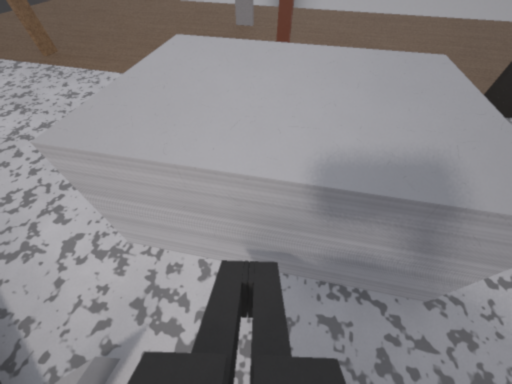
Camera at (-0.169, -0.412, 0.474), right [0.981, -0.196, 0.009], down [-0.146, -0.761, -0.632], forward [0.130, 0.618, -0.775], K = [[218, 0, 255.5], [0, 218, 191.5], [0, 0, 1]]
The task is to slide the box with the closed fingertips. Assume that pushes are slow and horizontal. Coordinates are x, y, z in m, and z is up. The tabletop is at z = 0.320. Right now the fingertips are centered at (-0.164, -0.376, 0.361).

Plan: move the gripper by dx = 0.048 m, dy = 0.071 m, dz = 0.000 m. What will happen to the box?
It slides, and turns counterclockwise by about 10° (seen from above).

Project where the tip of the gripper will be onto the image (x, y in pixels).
(295, 167)

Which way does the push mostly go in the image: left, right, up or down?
up

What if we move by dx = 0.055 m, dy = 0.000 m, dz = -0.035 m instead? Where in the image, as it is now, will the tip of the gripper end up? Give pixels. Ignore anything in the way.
(331, 277)

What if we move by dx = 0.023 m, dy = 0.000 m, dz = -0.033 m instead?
(285, 286)

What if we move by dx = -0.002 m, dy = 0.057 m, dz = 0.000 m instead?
(231, 191)

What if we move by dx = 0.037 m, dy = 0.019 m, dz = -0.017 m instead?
(300, 244)

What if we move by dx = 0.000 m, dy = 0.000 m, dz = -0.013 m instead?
(249, 284)

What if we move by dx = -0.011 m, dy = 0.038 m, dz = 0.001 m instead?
(219, 216)

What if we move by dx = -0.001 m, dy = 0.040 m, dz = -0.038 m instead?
(239, 240)

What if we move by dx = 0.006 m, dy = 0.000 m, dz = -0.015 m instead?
(260, 282)
